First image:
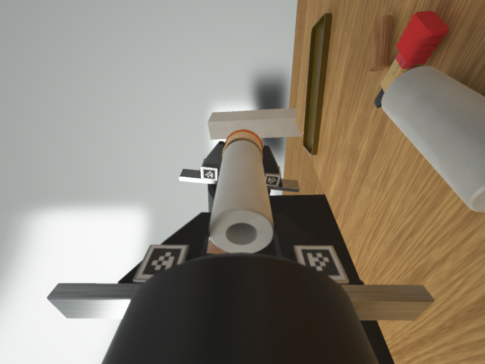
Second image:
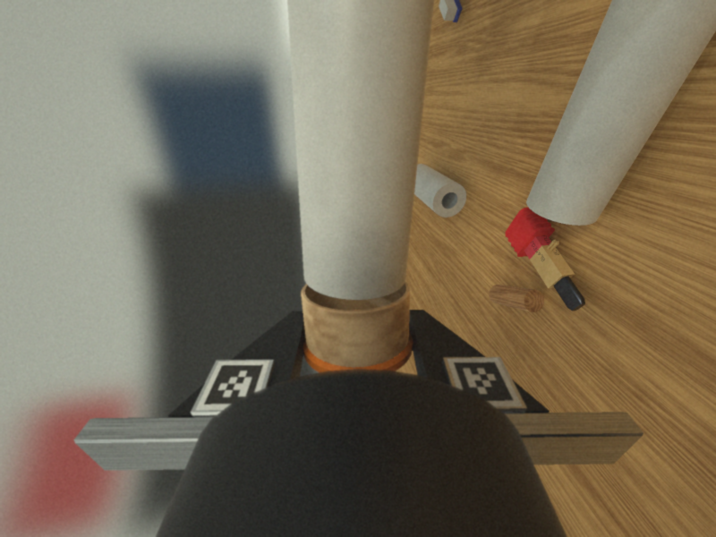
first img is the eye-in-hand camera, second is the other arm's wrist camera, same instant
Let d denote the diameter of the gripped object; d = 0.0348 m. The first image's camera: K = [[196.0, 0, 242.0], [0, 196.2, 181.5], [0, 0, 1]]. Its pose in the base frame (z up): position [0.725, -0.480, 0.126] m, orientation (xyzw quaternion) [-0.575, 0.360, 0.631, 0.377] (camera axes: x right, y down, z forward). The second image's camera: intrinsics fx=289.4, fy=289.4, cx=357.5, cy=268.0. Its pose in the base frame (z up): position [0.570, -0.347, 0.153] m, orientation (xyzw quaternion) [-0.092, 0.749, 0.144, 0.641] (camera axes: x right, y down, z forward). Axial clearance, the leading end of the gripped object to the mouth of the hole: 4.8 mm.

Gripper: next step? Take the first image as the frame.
Tilt the gripped object's rear end 3.3° to the left and 5.1° toward the viewer, pivoting on its leading end. Then push it straight in.

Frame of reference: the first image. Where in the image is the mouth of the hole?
x=242, y=156

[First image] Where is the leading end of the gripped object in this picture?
x=242, y=158

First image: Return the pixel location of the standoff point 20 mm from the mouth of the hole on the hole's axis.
x=241, y=165

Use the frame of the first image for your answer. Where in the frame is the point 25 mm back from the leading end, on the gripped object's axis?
x=242, y=172

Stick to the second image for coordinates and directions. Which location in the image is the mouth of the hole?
x=355, y=286

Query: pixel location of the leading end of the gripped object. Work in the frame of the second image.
x=355, y=273

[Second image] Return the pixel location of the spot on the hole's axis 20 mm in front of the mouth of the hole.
x=353, y=230

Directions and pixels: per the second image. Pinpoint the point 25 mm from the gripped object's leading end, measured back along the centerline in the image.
x=356, y=201

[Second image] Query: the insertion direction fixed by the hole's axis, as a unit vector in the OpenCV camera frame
[0.03, 0.94, 0.33]

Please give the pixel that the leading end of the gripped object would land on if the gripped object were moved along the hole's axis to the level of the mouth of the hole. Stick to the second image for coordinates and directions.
x=355, y=286

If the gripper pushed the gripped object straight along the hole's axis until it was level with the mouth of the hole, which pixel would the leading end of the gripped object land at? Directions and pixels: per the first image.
x=242, y=156
